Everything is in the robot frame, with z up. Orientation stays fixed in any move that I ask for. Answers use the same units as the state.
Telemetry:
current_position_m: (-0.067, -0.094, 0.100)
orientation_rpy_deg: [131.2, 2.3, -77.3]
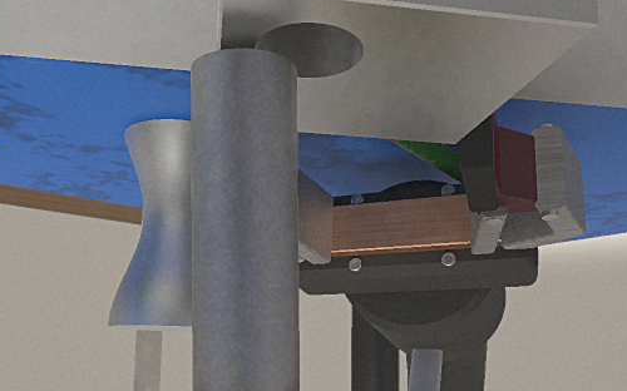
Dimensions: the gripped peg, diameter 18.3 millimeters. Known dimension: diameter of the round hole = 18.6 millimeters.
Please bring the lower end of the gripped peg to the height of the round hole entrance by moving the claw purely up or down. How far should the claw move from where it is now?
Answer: (0.000, 0.000, -0.003)
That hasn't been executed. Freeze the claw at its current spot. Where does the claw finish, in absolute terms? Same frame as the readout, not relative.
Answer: (-0.067, -0.094, 0.100)
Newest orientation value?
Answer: [131.2, 2.3, -77.3]
